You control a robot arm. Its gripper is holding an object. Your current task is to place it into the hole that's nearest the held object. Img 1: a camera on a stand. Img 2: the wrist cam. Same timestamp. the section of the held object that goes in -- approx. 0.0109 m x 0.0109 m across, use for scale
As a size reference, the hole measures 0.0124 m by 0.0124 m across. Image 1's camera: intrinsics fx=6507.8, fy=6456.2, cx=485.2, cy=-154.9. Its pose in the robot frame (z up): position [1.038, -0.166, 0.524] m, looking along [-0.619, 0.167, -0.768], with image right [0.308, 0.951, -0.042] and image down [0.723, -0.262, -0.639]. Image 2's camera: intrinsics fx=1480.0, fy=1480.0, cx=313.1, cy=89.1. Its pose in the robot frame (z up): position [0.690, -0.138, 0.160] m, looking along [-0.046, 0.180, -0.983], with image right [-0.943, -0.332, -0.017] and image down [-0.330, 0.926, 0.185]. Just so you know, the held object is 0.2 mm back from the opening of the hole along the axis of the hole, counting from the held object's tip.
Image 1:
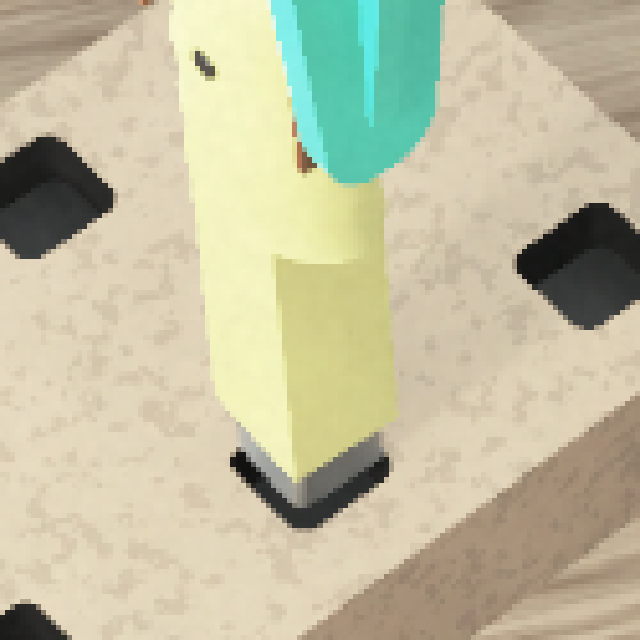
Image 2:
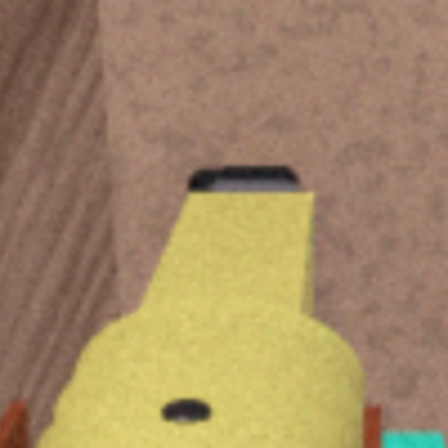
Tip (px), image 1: (310, 450)
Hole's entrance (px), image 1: (311, 464)
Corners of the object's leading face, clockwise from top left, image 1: (236, 443), (322, 388), (385, 457), (299, 512)
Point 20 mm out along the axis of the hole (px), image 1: (298, 345)
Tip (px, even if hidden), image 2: (256, 228)
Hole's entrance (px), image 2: (245, 220)
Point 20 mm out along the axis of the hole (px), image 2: (232, 274)
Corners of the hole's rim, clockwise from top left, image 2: (186, 168), (298, 163), (303, 271), (193, 275)
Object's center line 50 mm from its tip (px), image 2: (214, 405)
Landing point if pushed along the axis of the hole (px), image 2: (256, 227)
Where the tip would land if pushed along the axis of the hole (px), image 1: (310, 451)

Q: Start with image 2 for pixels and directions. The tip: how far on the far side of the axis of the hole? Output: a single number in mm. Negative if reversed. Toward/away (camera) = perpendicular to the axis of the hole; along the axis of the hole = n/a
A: 0.6

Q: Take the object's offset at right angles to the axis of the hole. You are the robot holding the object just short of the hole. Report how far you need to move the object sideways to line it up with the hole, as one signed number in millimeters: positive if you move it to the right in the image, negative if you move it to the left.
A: -1.4 mm
